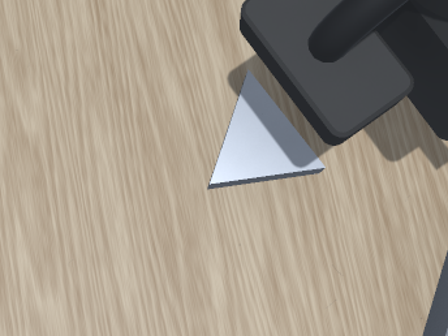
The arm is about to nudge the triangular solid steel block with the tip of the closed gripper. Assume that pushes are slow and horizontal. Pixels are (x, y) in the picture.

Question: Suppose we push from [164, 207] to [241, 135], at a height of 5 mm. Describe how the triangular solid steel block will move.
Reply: It slides along with almost no turn.
